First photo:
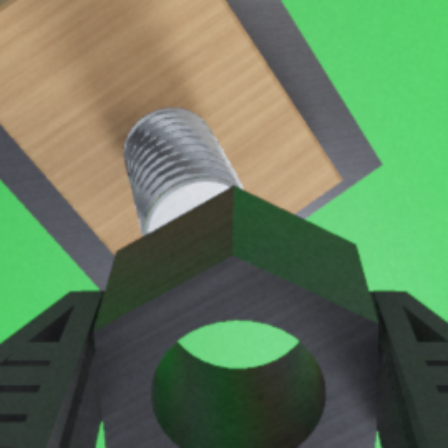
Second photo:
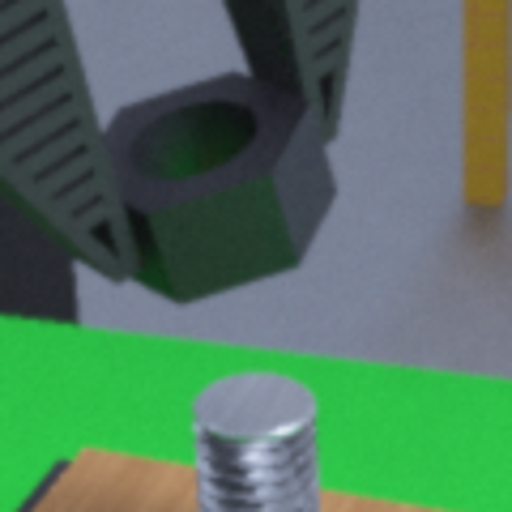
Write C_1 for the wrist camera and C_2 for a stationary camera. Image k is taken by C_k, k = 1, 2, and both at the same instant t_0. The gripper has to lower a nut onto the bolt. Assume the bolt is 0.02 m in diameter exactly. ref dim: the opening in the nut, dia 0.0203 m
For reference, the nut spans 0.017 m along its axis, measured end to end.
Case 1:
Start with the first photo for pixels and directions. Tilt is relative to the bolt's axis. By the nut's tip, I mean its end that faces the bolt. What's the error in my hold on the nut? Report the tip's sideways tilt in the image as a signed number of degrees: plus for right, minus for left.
13°
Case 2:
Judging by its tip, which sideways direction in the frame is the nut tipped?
Right
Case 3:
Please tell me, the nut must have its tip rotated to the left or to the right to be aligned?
To the left.
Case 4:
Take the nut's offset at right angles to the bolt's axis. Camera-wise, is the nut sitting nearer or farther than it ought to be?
nearer
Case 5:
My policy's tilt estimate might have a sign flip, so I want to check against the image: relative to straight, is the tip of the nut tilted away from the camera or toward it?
The tip is tilted away from the camera.
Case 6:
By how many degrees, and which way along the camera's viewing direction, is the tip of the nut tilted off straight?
6° away from the camera
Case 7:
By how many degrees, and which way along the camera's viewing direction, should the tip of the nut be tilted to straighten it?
6° toward the camera
